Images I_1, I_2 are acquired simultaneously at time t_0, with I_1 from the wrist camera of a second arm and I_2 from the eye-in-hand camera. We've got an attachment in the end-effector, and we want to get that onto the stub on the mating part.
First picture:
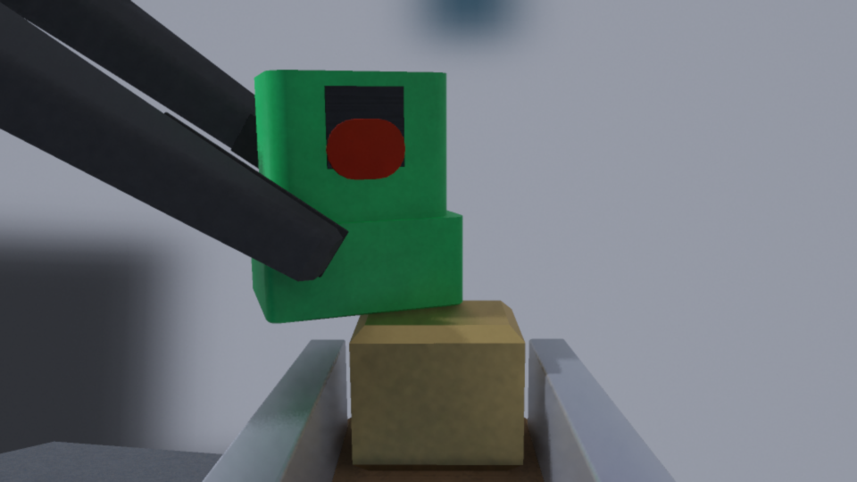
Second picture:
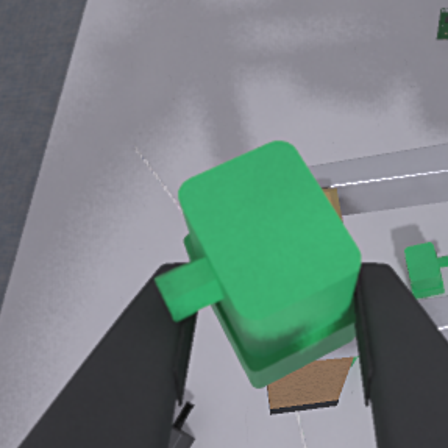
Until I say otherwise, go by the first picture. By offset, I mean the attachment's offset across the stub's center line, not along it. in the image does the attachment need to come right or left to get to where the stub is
right
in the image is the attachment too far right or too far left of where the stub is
too far left
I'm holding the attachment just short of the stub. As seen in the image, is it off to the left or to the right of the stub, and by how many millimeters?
To the left, 13.0 mm
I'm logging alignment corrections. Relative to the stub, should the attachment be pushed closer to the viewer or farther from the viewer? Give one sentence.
It should be pushed closer to the viewer.
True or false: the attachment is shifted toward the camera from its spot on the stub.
False
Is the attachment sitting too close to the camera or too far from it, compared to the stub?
Too far
